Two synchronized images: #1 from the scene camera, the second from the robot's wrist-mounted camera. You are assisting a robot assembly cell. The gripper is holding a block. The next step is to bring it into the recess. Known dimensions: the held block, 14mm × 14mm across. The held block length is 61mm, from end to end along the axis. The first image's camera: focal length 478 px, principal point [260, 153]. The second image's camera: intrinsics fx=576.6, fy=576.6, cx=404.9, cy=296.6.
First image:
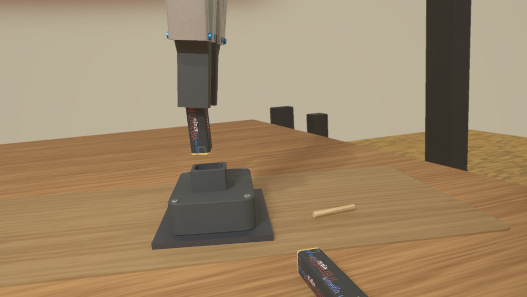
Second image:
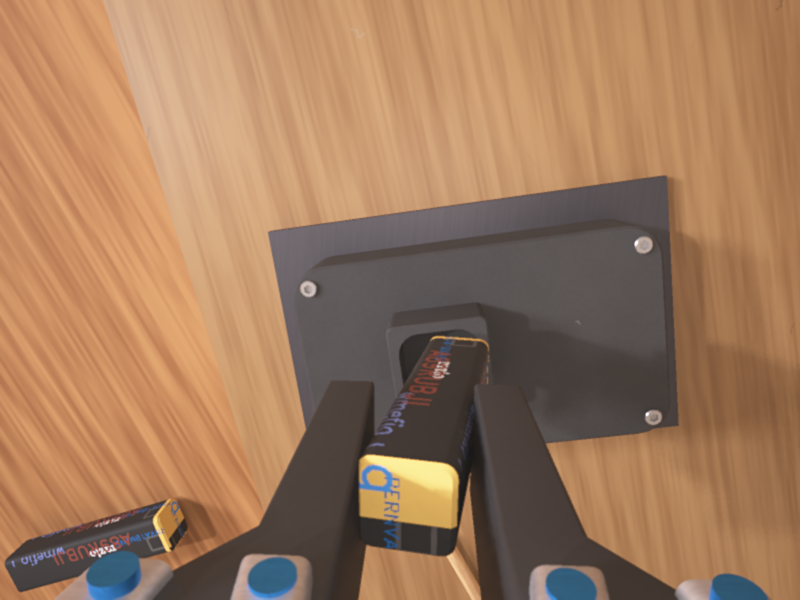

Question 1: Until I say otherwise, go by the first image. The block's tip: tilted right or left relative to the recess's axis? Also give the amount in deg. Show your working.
Tip at [202, 152]
30 mm back along its center line: [197, 114]
If it were straight, that would be at [199, 112]
The difference has a component of 1.6 px left
At about 1.36 px/mm, that's 1.6 / 1.36 = 1.2 mm
Its back end leans asin(1.2 / 30) = 2° that way, so its tip points right
So: right, 2°
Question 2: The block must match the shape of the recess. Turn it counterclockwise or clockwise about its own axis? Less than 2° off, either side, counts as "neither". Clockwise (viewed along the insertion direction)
counterclockwise
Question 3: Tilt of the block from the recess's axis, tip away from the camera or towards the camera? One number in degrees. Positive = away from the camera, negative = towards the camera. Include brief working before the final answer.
If it were straight, the block would be seen about 80° from end-on
It's seen about 72° from end-on
Its back end leans 80 - 72 = 8° towards the camera, so its tip points away from the camera
So: 8
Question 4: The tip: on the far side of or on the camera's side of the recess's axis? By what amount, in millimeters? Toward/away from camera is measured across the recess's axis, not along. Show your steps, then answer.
The first image: tip at [202, 152], recess at [208, 166]
The second image: tip at [458, 365], recess at [441, 370]
Let g be the gap along the axis, d the offset away from the first image's camera, and s the offset to the right in the first image
s ≈ -4.1 mm
In the first image it looks 10.8 mm out along the axis: 0.98 g + 0.2 d = 10.8
In the second image it looks 3.9 mm across the axis (right is positive): 0.99 d + 0.17 s = 3.9
Solving: g = 10.1 mm, d = 4.6 mm
So: far side, 4.6 mm
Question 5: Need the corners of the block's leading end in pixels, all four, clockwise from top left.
[195, 150], [212, 149], [208, 155], [192, 155]
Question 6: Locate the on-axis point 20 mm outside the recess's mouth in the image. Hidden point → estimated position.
[206, 140]
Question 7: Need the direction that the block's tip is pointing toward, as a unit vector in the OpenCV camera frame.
[0.08, 0.94, 0.33]
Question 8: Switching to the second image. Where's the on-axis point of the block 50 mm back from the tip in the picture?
[420, 468]
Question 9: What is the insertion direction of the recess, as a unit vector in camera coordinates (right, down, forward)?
[0.05, -0.22, 0.97]
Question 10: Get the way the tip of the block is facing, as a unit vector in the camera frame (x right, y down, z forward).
[0.21, -0.20, 0.96]
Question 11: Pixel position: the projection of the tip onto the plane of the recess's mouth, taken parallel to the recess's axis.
[456, 352]
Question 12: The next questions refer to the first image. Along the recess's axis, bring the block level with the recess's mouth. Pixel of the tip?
[203, 165]
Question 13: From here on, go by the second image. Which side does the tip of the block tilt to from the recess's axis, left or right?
right
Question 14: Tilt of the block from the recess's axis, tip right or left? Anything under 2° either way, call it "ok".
right
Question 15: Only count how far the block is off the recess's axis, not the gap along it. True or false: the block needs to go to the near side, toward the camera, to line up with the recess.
False
